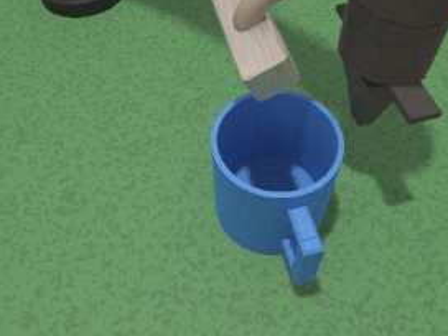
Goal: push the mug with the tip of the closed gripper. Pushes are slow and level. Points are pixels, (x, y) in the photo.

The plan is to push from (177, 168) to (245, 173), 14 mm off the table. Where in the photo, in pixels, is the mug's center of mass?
(275, 185)

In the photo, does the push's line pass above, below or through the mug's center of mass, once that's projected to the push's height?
Above it

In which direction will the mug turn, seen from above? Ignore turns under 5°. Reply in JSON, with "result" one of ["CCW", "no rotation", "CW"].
{"result": "CW"}
